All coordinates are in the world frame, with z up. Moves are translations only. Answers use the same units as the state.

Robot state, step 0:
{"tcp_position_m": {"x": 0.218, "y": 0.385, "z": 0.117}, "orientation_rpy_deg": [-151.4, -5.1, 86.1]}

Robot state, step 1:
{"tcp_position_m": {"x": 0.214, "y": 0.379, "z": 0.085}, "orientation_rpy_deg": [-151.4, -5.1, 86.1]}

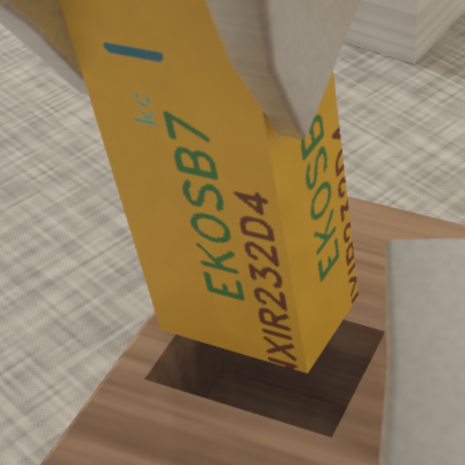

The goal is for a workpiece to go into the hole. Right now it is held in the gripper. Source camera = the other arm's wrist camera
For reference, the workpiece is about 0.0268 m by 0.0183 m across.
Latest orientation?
[-151.4, -5.1, 86.1]
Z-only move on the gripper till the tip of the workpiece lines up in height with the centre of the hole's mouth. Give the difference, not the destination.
{"x": 0.000, "y": 0.000, "z": -0.004}
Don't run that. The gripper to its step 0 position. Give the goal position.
{"x": 0.218, "y": 0.385, "z": 0.117}
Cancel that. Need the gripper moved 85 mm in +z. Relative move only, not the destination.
{"x": 0.000, "y": 0.000, "z": 0.085}
